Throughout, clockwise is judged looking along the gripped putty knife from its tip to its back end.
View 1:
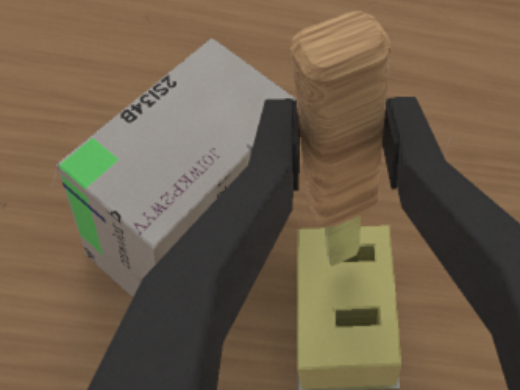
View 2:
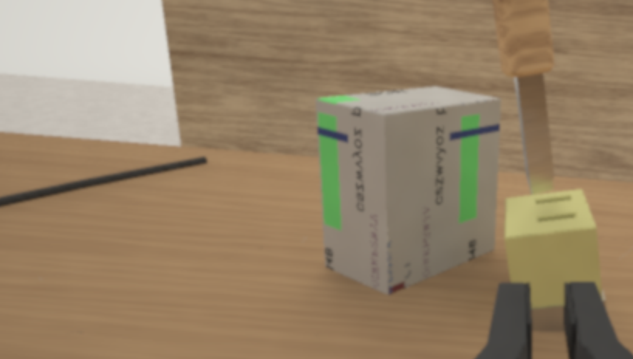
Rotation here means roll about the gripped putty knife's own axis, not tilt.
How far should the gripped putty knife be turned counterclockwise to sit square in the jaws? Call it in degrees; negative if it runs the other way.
24
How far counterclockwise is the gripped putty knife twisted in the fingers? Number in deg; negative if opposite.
-24
